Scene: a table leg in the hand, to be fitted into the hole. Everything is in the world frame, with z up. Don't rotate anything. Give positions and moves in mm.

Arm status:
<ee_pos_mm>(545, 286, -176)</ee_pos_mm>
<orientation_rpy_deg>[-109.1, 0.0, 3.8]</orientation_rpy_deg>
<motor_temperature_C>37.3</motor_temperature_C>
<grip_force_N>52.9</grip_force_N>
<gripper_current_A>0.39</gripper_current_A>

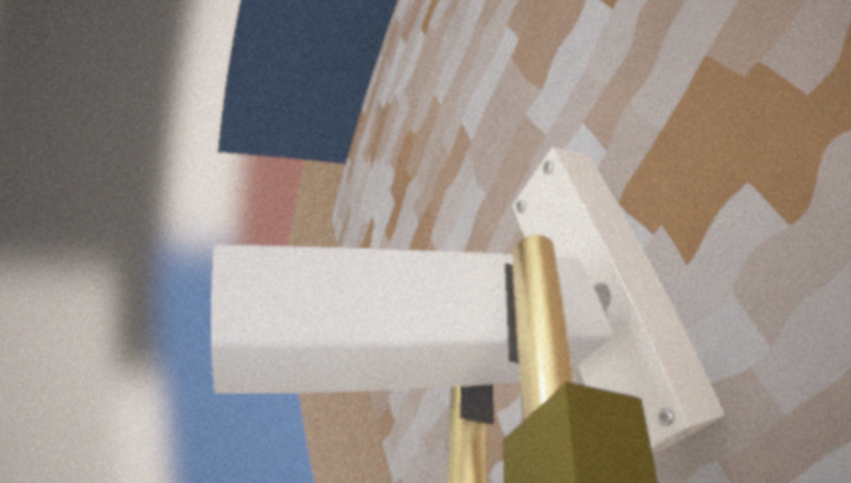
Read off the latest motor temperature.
37.3 C
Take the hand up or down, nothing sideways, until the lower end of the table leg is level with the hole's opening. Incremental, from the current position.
(0, 0, -5)
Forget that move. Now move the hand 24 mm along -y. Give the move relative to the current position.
(0, -24, 0)
